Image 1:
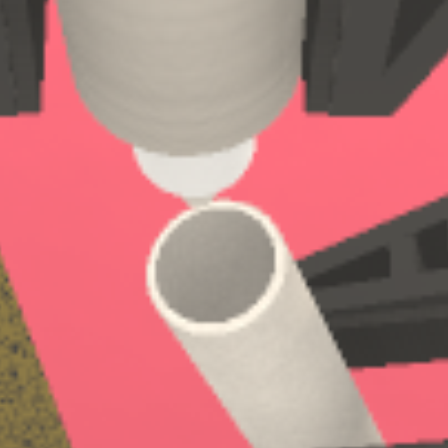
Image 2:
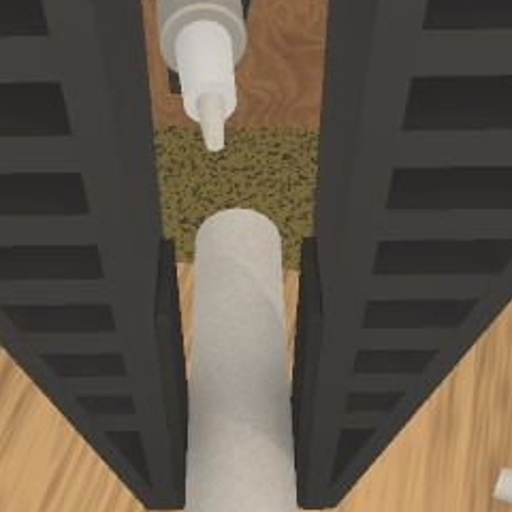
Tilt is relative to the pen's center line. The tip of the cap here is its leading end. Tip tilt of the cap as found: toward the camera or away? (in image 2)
As found, the tip is tilted 14° away from the camera.
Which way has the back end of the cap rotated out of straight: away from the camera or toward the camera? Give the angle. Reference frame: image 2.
Toward the camera, 14°
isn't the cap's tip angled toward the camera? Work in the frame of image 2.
no
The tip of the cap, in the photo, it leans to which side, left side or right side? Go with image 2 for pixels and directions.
right
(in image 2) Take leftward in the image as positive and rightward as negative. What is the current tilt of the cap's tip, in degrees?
-4°
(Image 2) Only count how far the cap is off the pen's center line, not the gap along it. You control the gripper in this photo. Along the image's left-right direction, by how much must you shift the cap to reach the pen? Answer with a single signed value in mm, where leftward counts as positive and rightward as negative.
+1.7 mm
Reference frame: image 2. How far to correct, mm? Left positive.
1.7 mm
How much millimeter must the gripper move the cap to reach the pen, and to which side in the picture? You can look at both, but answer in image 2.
1.7 mm to the left
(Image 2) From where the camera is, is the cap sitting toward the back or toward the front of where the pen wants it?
front
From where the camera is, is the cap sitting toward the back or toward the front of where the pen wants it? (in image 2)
front
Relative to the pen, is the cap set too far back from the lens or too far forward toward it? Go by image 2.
Too far forward toward the lens, 0.7 mm.
